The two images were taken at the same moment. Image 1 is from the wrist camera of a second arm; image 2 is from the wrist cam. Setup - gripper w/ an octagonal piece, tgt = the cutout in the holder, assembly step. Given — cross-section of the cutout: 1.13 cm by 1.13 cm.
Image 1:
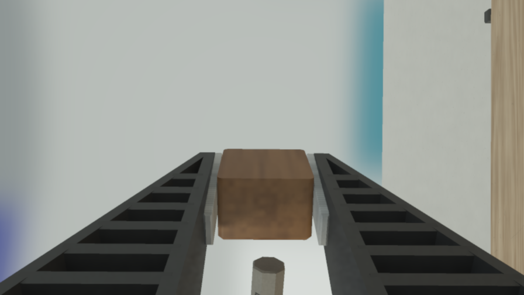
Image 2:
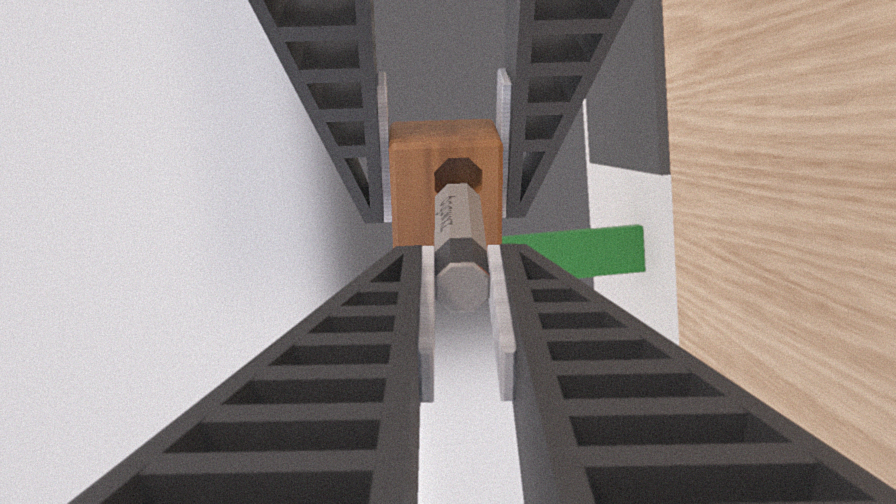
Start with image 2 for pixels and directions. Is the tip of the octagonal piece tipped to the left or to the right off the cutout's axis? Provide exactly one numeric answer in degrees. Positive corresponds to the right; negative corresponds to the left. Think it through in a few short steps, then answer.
Tip at [457, 203]
30 mm back along its center line: [460, 263]
If it were straight, that would be at [469, 263]
The difference has a component of 8.1 px to the left
At about 5.37 px/mm, that's 8.1 / 5.37 = 1.5 mm
Its tail end leans asin(1.5 / 30) = 3° that way, so its tip points to the right
Answer: 3
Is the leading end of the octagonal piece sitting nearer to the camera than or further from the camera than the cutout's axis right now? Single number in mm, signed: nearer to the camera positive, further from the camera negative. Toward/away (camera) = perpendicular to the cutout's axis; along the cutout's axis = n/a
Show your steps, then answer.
Image 2: tip at [457, 203], cutout at [458, 180]
Image 1: tip at [268, 263], cutout at [273, 227]
Let g be the gap along the axis, d the offset away from image 2's camera, and s the offset to the right in image 2
s ≈ -1.3 mm
In image 2 it looks 4.9 mm out along the axis: 0.35 g + 0.94 d + 0.01 s = 4.9
In image 1 it looks 10.9 mm out along the axis: 0.91 g - 0.41 d + 0.06 s = 10.9
Solving: g = 12.3 mm, d = 0.6 mm
Answer: -0.6
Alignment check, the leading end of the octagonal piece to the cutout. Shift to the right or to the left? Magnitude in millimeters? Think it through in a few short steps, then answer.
Tip at [457, 203], cutout at [458, 180]
Gap along the axis ≈ 12.3 mm
Pushed straight in, it lands at [453, 184]
Its miss has a component of 5.4 px to the left
Scale that way ≈ 4.29 px/mm
Offset = 5.4 / 4.29 = 1.3 mm
Answer: right, 1.3 mm
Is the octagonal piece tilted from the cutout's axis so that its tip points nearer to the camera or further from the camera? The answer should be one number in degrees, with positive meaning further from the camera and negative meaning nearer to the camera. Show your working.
Tip at [457, 203]
30 mm back along its center line: [460, 263]
If it were straight, that would be at [469, 263]
The difference has a component of 1.5 px nearer to the camera
At about 4.81 px/mm, that's 1.5 / 4.81 = 0.3 mm
Its tail end leans asin(0.3 / 30) = 1° that way, so its tip points further from the camera
Answer: 1
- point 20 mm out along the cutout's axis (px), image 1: [272, 287]
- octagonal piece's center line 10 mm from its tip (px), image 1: [266, 292]
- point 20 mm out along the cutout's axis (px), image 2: [465, 213]
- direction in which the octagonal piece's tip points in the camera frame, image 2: [-0.01, -0.42, 0.91]
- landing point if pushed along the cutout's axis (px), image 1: [269, 226]
